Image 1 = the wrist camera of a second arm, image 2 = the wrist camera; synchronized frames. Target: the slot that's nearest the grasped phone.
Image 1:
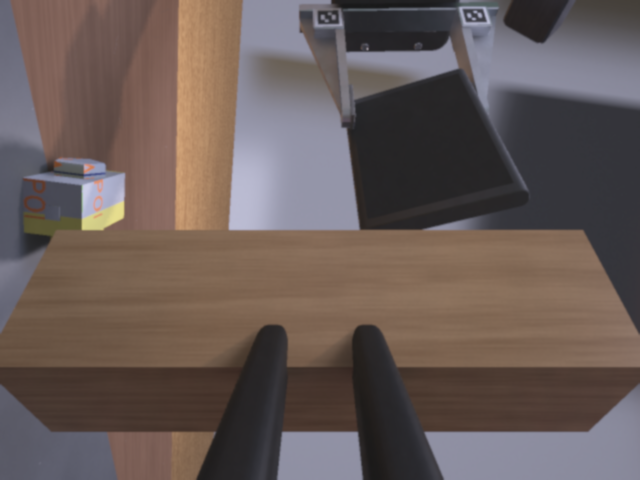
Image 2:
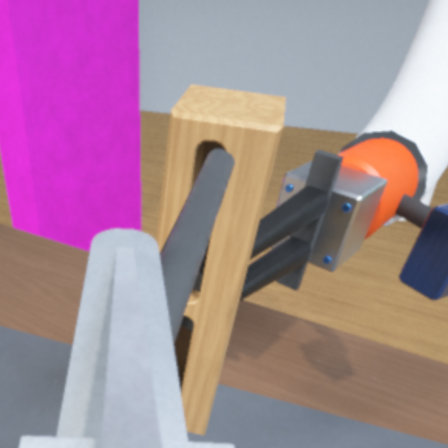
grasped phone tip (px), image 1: [442, 217]
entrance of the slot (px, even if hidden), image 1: [431, 273]
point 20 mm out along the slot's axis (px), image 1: [422, 232]
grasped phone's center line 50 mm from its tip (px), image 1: [419, 145]
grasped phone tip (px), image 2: [180, 239]
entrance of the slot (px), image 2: [197, 231]
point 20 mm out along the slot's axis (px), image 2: [189, 253]
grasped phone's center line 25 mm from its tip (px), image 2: [164, 276]
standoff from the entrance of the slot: 31.1 mm
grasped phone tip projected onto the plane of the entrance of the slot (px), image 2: [193, 206]
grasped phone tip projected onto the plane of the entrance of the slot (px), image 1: [458, 279]

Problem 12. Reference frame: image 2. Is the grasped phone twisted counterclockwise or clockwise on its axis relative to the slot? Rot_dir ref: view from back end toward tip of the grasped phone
clockwise

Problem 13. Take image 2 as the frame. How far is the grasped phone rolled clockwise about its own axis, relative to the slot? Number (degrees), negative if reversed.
18

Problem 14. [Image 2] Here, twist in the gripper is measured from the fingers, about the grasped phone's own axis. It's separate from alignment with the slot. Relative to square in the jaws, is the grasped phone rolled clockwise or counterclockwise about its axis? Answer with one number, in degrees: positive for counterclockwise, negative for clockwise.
-18

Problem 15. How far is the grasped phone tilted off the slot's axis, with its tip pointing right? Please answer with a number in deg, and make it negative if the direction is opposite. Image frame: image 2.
1

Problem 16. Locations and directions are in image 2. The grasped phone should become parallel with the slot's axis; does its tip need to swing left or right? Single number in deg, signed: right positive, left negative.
-1

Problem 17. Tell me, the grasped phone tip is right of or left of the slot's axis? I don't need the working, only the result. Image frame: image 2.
left

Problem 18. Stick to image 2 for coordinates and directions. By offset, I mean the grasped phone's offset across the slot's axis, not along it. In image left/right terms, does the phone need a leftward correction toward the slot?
No

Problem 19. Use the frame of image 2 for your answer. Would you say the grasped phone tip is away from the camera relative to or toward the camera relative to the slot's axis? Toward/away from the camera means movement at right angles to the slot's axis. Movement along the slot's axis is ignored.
toward

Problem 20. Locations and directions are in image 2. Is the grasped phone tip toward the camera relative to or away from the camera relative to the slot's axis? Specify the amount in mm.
toward, 9.4 mm

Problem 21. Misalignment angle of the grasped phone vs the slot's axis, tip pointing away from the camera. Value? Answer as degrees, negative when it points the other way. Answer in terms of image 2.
-2

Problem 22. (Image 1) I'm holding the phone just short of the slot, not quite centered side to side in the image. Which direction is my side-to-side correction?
Leftward.

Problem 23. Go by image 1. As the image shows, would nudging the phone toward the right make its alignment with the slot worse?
Yes

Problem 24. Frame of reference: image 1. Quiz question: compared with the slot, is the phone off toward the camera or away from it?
Away from it

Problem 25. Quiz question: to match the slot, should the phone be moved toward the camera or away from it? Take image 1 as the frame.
Toward it
